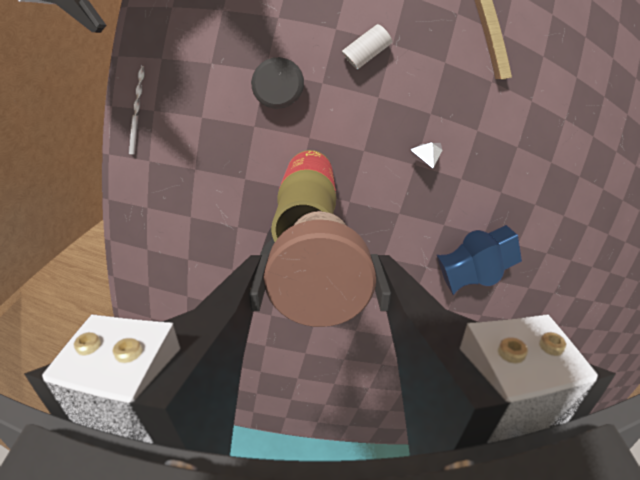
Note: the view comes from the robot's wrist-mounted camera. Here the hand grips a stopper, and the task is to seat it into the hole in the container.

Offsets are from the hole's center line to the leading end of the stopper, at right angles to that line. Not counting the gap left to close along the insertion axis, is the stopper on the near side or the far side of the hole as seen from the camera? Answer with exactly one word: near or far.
near

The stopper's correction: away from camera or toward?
Away from the camera.

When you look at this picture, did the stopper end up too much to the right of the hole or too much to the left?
right

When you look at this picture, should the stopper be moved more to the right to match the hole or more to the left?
left

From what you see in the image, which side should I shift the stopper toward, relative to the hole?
The left
